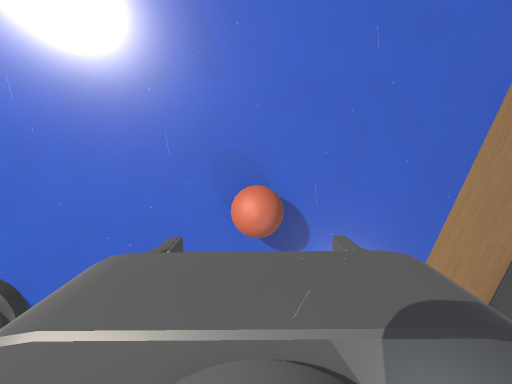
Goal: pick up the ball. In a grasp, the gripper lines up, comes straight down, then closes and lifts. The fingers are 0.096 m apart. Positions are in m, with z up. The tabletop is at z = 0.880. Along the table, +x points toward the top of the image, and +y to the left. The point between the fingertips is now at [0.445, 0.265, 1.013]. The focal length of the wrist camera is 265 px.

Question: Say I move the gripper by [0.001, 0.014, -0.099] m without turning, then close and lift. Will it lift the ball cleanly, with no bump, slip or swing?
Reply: Yes
